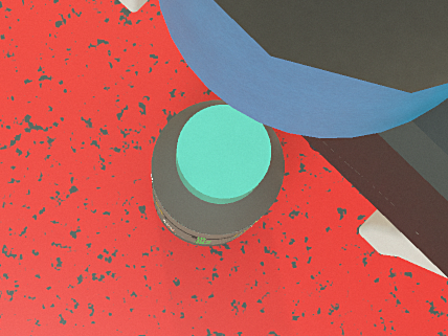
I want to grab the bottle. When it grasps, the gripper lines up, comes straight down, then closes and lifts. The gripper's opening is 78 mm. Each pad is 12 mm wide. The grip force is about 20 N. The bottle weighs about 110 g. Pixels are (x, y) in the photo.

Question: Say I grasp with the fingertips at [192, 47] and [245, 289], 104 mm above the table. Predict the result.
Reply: It's held firmly, and lifts cleanly.
